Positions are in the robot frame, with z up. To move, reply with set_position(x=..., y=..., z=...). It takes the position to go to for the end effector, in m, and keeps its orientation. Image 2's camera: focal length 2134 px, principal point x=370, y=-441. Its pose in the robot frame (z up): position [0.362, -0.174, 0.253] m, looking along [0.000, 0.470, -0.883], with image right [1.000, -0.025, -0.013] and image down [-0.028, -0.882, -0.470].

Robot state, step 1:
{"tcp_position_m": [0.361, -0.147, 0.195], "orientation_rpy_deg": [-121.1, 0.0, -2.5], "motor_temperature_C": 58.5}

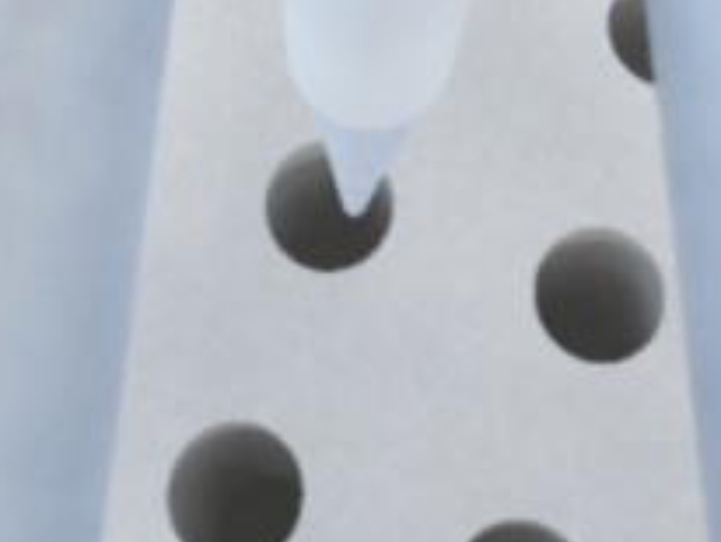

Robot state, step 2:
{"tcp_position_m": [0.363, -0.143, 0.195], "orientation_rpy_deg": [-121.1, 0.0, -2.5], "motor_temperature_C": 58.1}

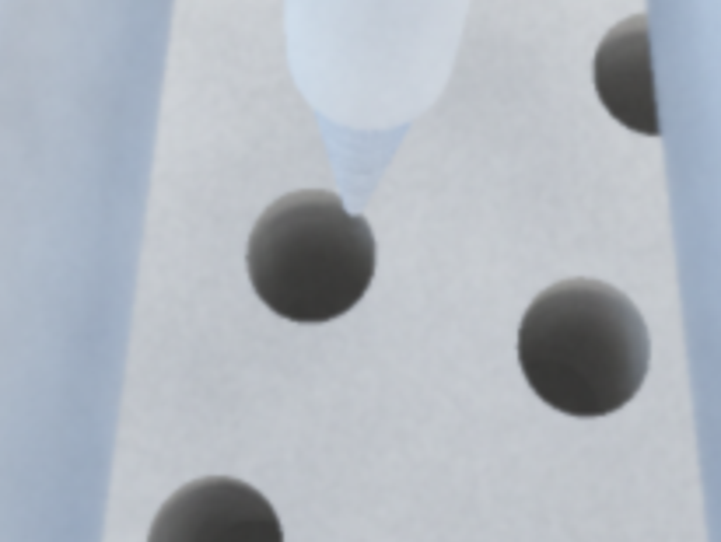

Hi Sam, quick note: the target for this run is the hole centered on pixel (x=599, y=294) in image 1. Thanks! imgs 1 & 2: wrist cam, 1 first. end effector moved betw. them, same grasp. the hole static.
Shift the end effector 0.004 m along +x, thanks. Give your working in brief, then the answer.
Now at [0.363, -0.143, 0.195]
Move by [0.004, 0.000, 0.000]
x: 0.363 + 0.004 = 0.367
y: -0.143 + 0.000 = -0.143
z: 0.195 + 0.000 = 0.195
So: set_position(x=0.367, y=-0.143, z=0.195)
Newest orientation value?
[-121.1, 0.0, -2.5]
